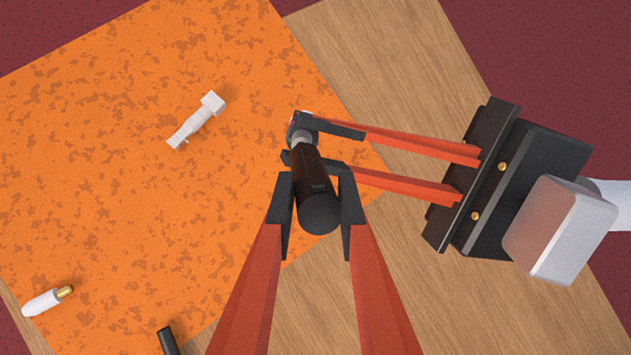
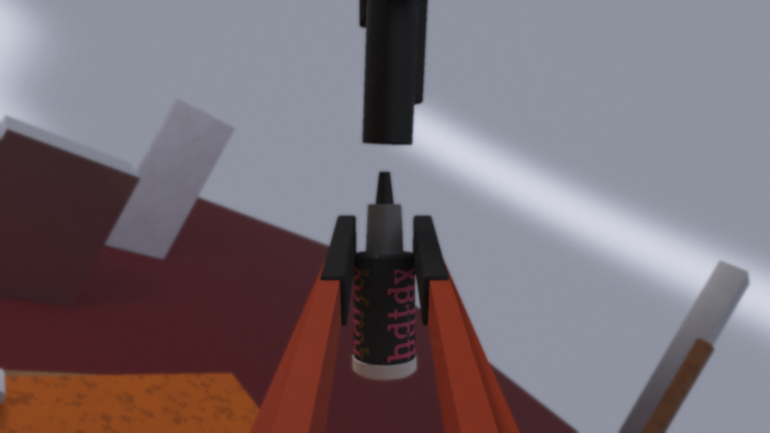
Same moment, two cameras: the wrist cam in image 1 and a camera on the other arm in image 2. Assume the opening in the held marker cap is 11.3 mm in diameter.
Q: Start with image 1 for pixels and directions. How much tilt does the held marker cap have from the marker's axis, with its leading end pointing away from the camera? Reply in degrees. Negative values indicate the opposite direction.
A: 1.1
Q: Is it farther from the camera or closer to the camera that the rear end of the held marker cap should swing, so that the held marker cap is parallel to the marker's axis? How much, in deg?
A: 1.1 degrees farther
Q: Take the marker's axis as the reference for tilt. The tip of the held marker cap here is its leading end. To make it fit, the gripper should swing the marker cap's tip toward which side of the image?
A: Right
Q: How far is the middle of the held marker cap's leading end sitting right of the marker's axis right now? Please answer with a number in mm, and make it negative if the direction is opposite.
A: 2.3
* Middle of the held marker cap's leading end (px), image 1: [304, 157]
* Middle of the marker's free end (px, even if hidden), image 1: [300, 152]
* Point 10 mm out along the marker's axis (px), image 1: [299, 159]
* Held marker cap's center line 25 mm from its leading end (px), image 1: [310, 177]
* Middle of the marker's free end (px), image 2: [384, 171]
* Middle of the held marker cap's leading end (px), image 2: [387, 144]
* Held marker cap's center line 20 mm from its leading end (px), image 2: [390, 68]
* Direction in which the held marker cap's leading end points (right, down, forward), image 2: [-0.04, 0.99, 0.11]
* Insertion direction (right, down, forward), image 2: [0.00, 1.00, 0.00]
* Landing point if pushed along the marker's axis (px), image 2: [387, 171]
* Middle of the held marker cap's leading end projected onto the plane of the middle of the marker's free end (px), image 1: [305, 152]
